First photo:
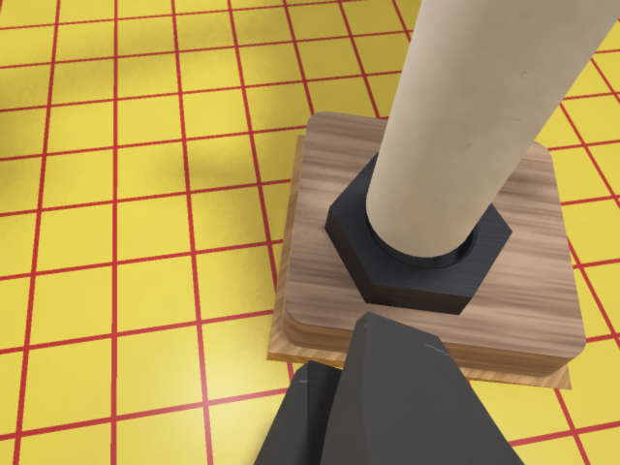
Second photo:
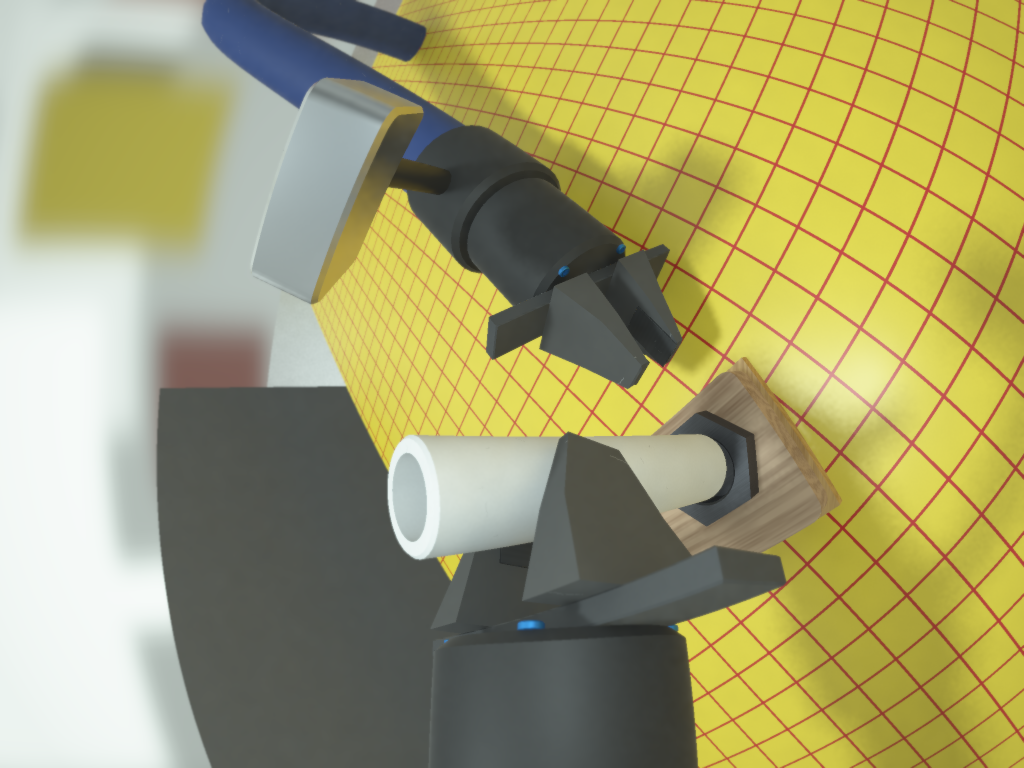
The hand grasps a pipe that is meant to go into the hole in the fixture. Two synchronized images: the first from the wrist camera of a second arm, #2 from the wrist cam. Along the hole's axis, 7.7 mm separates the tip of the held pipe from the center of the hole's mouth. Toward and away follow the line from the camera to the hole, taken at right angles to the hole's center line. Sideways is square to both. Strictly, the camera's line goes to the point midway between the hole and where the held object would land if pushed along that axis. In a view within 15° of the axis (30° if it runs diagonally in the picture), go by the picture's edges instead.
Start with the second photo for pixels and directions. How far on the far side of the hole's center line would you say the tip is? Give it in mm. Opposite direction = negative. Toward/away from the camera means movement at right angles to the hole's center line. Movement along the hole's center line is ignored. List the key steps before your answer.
The second photo: tip at (696, 468), hole at (702, 471)
The first photo: tip at (420, 207), hole at (421, 219)
Let g be the gap along the axis, d the offset away from the second photo's camera, and s the offset downward in the second photo
s ≈ -2.3 mm
In the second photo it looks 1.7 mm out along the axis: 0.48 g + 0.87 d + 0.01 s = 1.7
In the first photo it looks -1.7 mm across the axis (right is positive): 0.98 d - 0.21 s = -1.7
Solving: g = 7.6 mm, d = -2.2 mm
Answer: -2.2
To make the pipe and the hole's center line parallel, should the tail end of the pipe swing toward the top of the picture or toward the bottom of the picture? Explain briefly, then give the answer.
Tip at (696, 468)
50 mm back along its center line: (622, 478)
If it were straight, that would be at (627, 499)
The difference has a component of 20.5 px toward the top of the picture
At about 3.0 px/mm, that's 20.5 / 3.0 = 6.8 mm
Its tail end leans asin(6.8 / 50) = 8° that way, so its tip points toward the bottom of the picture
Answer: Down
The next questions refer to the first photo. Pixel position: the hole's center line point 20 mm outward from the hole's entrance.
(443, 173)
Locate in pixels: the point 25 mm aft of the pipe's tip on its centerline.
(445, 153)
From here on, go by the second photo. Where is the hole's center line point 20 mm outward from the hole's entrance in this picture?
(680, 481)
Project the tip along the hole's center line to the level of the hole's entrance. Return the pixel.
(704, 464)
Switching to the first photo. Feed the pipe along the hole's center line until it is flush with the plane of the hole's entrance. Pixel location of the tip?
(412, 223)
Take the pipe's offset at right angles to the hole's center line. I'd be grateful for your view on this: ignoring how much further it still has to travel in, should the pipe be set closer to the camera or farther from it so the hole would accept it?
farther
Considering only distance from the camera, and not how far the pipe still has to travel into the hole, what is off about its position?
It is too close to the camera
